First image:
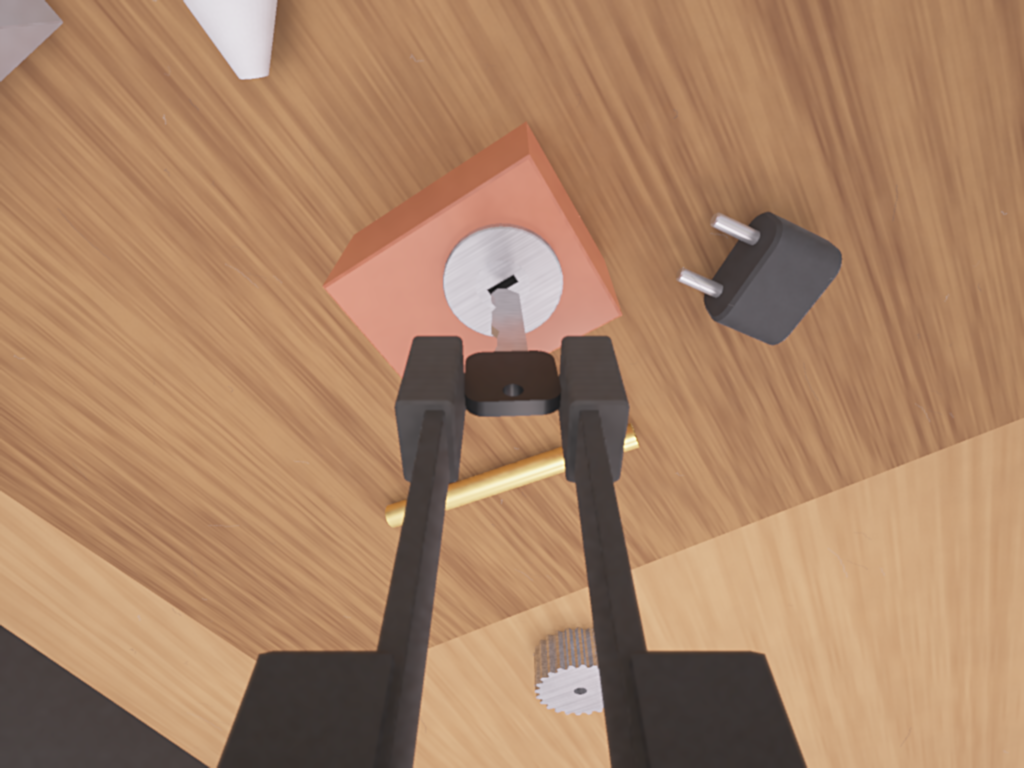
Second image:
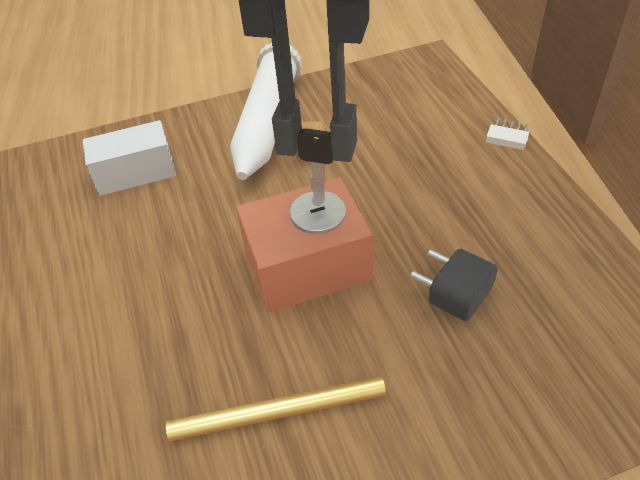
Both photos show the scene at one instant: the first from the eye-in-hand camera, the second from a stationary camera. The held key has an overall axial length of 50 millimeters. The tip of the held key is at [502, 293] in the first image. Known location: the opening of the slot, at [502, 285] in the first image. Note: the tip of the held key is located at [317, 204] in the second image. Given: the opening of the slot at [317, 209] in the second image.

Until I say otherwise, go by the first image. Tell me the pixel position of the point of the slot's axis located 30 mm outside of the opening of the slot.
[500, 344]

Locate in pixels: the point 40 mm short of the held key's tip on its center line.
[511, 379]

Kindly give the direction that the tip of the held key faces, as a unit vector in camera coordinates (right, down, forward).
[-0.06, -0.55, 0.83]

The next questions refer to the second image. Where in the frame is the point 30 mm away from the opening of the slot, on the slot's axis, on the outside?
[313, 169]

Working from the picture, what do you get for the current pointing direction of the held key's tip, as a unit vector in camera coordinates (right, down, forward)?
[0.01, 0.66, 0.75]

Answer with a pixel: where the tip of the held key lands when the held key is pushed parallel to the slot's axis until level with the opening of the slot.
[317, 209]

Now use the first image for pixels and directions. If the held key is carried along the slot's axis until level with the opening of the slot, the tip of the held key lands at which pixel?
[502, 285]

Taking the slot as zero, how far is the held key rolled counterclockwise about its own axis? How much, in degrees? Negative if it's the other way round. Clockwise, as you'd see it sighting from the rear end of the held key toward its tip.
-32

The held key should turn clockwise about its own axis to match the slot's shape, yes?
No

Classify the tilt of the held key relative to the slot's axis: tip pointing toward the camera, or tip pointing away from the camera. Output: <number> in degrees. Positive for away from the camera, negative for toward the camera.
1

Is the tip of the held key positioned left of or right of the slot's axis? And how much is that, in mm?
0.0 mm

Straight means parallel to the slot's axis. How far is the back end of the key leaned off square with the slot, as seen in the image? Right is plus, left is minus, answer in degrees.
3°

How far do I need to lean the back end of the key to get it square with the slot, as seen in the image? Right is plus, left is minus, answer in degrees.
-3°

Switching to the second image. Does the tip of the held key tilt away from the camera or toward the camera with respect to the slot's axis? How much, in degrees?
Away, 1 deg
